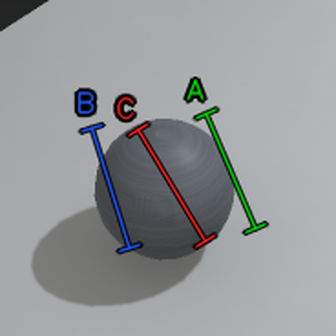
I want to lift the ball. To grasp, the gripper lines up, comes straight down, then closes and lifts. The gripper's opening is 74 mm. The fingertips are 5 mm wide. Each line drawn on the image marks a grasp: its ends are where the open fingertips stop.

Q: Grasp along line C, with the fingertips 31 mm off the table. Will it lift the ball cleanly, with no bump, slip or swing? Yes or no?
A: Yes
